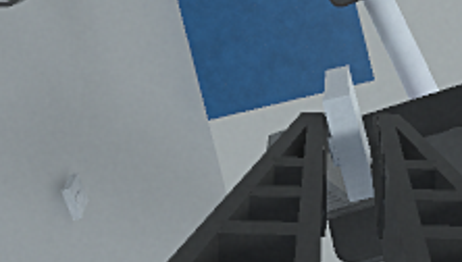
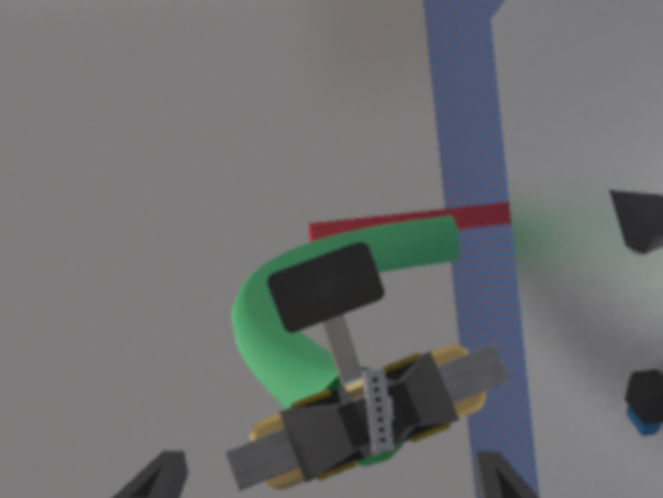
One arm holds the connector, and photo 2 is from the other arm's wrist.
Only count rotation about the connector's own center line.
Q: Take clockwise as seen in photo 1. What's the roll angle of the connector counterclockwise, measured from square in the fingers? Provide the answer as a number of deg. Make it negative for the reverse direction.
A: +15

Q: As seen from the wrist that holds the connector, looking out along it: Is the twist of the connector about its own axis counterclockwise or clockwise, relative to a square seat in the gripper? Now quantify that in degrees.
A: counterclockwise, 15°

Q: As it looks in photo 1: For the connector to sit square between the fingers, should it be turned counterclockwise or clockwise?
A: clockwise

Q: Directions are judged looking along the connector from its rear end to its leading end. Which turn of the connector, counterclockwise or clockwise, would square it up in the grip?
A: clockwise
